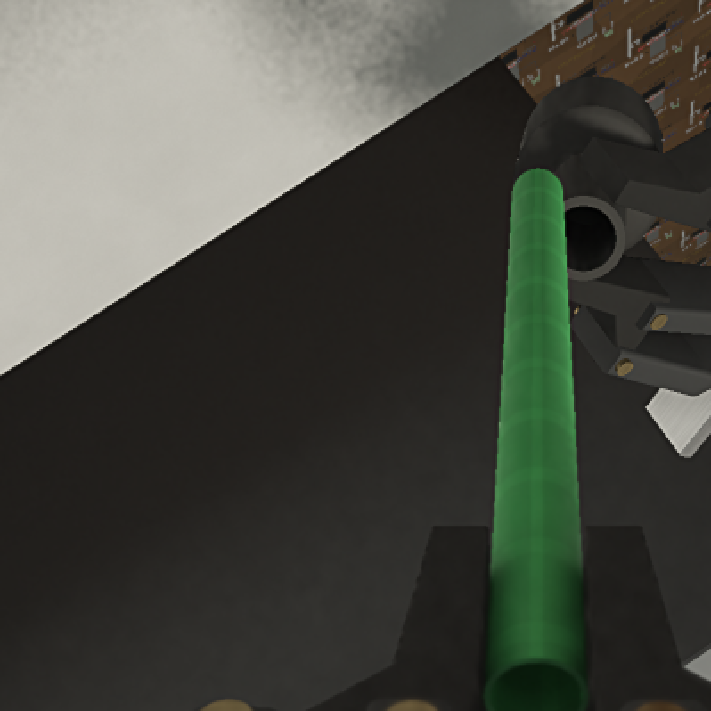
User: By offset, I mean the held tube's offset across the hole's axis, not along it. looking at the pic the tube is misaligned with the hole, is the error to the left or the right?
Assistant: to the left
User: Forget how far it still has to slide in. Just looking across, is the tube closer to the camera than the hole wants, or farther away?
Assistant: closer
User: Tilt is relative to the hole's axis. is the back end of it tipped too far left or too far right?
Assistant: right
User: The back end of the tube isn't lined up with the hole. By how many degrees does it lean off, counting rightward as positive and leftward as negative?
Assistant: +4°
